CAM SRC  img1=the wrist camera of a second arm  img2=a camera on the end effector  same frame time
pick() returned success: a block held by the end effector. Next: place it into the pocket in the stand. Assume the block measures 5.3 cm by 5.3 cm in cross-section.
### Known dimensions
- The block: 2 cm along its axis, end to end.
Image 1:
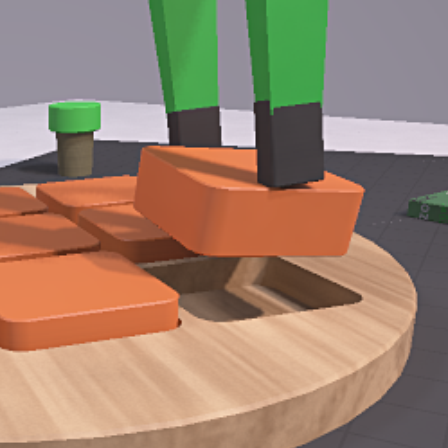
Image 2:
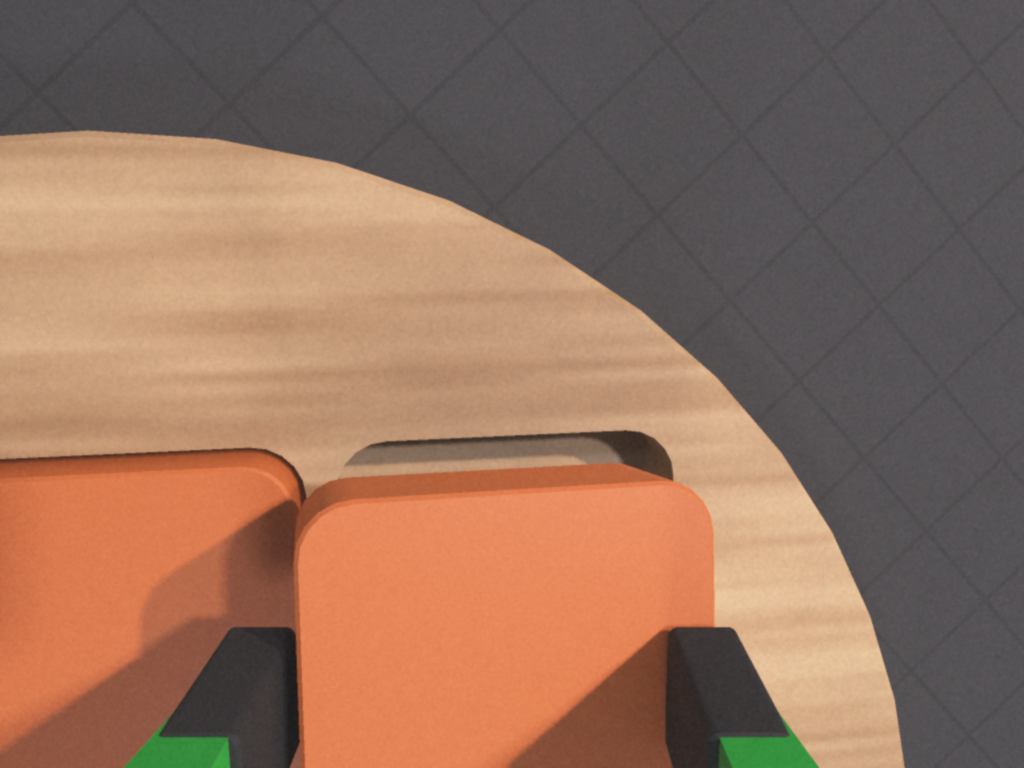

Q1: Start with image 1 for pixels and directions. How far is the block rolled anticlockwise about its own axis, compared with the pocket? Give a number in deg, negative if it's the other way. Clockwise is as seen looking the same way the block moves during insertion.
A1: -0.7

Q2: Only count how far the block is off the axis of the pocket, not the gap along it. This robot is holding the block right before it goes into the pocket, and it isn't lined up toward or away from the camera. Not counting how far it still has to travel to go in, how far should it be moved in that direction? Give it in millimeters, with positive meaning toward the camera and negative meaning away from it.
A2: +5 mm

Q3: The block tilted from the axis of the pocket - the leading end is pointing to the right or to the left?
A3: Left

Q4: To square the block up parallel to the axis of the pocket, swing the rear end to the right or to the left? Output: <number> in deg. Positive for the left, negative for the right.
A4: 8.0

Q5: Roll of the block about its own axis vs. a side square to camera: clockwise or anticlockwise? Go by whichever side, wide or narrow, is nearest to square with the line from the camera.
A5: Anticlockwise

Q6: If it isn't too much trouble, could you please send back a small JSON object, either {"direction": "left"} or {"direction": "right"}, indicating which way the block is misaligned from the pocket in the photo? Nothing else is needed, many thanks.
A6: {"direction": "left"}

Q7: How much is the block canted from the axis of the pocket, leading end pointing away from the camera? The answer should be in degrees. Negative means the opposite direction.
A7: 0.8

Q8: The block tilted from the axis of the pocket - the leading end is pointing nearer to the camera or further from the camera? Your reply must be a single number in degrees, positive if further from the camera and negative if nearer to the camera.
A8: 0.8
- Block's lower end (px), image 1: [233, 228]
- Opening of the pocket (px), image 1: [241, 284]
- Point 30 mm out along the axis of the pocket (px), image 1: [248, 192]
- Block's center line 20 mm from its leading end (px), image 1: [246, 167]
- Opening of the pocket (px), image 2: [511, 599]
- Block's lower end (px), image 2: [486, 650]
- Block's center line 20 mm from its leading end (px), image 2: [518, 701]
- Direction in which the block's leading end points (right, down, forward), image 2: [-0.23, -0.04, 0.97]
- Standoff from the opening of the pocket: 17 mm
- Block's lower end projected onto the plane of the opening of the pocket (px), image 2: [474, 604]
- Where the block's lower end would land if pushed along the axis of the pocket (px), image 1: [230, 278]
